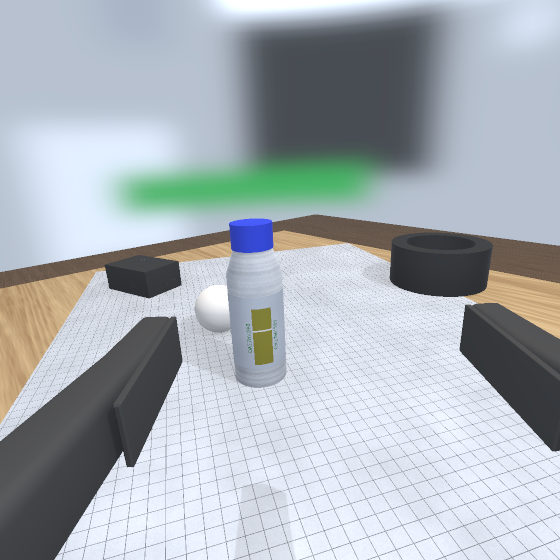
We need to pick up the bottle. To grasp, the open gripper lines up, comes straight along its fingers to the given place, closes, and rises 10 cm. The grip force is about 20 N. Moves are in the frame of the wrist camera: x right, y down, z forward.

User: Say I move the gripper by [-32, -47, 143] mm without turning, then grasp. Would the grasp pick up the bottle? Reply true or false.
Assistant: true

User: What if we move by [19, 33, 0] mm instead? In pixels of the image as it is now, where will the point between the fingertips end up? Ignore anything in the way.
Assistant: [385, 448]

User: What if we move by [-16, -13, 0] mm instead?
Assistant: [265, 289]

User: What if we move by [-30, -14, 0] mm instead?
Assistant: [218, 287]

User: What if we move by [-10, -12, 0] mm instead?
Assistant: [286, 291]

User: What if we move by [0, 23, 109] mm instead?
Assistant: [299, 345]

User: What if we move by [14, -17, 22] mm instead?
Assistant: [353, 276]

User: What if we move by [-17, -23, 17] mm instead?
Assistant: [264, 257]

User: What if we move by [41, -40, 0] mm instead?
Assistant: [459, 195]
